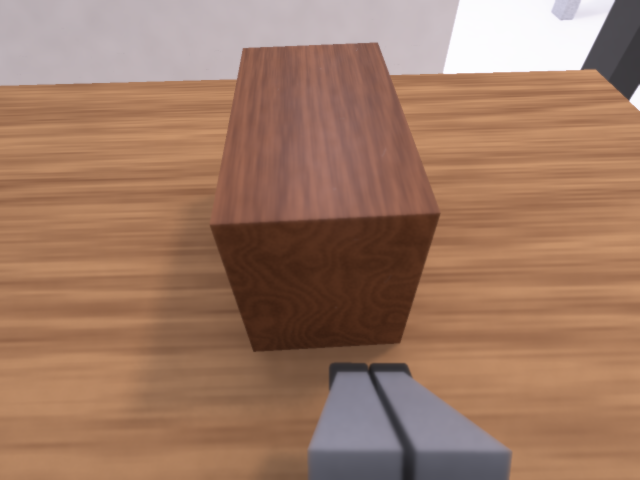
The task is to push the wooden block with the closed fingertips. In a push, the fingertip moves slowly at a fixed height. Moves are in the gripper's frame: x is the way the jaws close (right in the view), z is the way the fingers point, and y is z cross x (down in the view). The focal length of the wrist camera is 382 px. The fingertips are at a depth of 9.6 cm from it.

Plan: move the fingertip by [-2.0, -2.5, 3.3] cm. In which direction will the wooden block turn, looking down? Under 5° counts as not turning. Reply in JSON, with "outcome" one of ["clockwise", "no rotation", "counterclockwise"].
{"outcome": "clockwise"}

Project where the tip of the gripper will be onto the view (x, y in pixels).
[295, 249]

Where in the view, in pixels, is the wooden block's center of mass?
[318, 190]

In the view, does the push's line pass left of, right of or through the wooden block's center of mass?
Left of it
